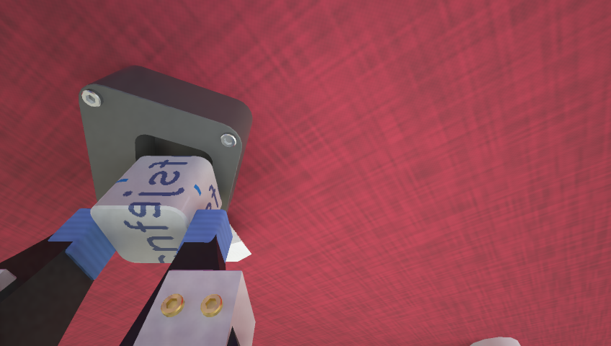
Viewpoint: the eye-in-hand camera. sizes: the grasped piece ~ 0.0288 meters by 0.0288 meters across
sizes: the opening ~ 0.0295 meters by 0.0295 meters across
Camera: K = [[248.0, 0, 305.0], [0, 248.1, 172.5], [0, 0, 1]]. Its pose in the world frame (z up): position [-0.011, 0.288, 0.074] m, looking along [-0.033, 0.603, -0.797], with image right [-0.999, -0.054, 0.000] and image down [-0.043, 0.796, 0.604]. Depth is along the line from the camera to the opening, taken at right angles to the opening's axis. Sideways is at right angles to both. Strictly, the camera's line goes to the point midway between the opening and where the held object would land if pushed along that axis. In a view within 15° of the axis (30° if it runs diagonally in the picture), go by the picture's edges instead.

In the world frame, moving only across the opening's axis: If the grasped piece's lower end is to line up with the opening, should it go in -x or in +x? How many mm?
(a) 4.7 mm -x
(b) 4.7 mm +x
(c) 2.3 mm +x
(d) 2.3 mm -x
b
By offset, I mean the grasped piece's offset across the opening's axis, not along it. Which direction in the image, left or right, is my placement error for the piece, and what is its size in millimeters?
Right, 5.7 mm
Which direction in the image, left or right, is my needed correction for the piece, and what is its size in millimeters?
Left, 5.7 mm
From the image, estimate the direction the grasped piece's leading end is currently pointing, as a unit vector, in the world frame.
[0.00, 0.00, -1.00]
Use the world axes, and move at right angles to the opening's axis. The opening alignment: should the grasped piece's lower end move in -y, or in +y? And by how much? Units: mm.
-y, 3.3 mm
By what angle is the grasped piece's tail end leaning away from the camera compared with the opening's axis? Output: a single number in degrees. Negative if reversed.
0
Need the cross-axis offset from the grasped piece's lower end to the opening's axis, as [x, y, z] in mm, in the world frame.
[4.7, -3.3, 0.0]
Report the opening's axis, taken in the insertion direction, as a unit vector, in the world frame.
[0.00, 0.00, -1.00]
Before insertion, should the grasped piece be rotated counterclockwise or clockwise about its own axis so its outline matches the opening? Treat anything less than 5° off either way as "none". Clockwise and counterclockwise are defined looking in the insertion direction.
Clockwise
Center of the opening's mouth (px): (173, 171)
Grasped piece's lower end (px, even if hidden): (183, 184)
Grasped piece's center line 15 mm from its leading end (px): (167, 210)
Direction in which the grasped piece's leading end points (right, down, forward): [0.00, -0.60, 0.80]
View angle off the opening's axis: 45°
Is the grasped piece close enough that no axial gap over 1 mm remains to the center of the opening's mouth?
No
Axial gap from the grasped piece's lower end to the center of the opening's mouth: 4.1 mm
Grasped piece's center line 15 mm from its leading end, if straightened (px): (167, 210)
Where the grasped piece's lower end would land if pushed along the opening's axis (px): (186, 177)
